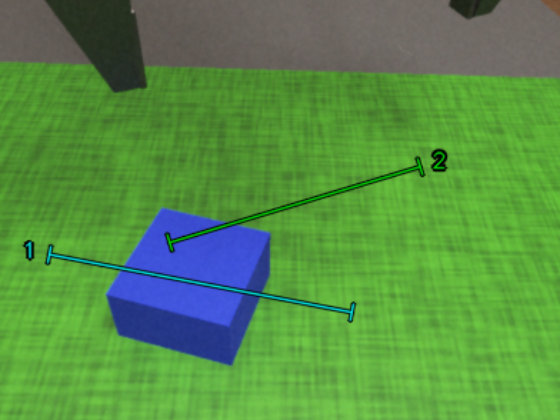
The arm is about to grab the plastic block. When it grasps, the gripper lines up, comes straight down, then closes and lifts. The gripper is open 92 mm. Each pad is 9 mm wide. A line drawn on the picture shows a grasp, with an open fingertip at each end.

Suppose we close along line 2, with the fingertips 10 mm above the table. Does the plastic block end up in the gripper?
No
